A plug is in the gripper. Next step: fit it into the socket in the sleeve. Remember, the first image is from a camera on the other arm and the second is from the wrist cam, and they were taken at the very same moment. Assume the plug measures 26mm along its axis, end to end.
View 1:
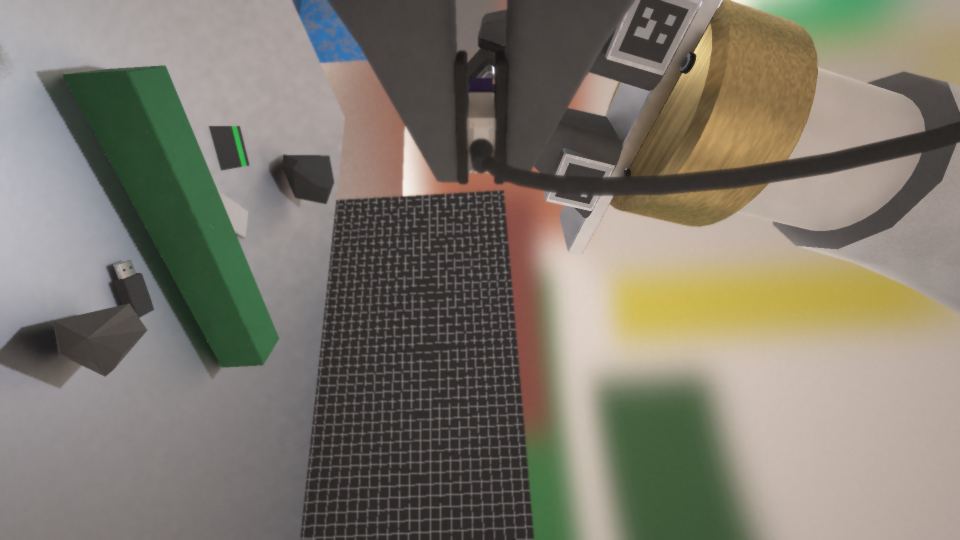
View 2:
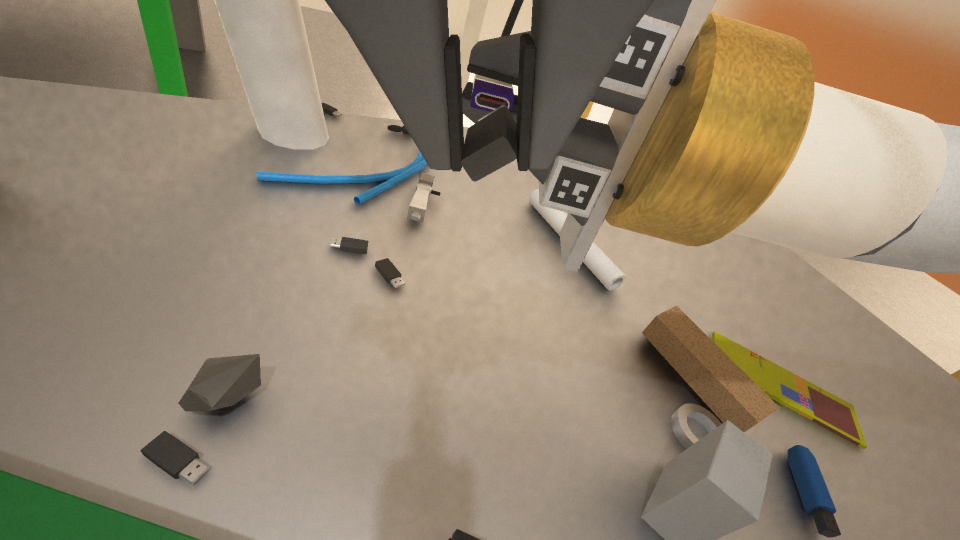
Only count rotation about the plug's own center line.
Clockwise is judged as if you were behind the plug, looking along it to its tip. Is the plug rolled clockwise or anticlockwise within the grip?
Anticlockwise

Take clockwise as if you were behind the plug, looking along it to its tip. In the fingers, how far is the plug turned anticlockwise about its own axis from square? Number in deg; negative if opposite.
31

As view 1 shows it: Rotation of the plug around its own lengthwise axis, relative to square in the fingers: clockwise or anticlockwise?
Clockwise
